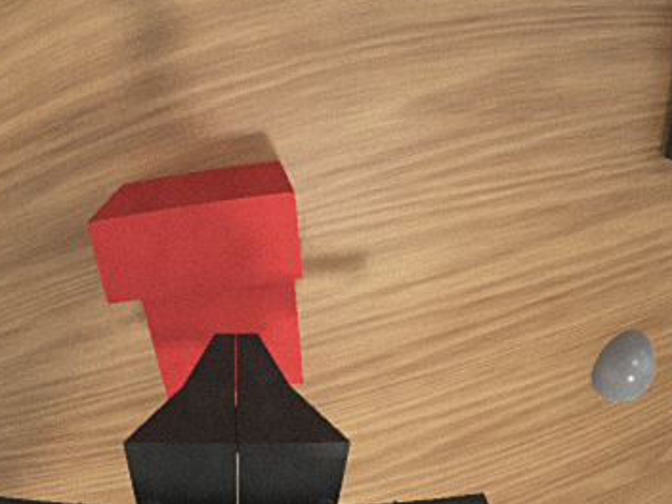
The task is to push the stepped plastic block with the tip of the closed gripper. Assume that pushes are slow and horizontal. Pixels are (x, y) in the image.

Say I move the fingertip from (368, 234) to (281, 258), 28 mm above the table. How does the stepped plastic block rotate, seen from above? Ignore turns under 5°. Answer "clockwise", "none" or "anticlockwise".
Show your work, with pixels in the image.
In the image, it goes mostly left.
The center of mass is at (210, 263). Projected to the push's height, it's at (208, 278).
The push's line passes through the center of mass.
Pushing left, through the center of mass, slides it with almost no turn.
Answer: none
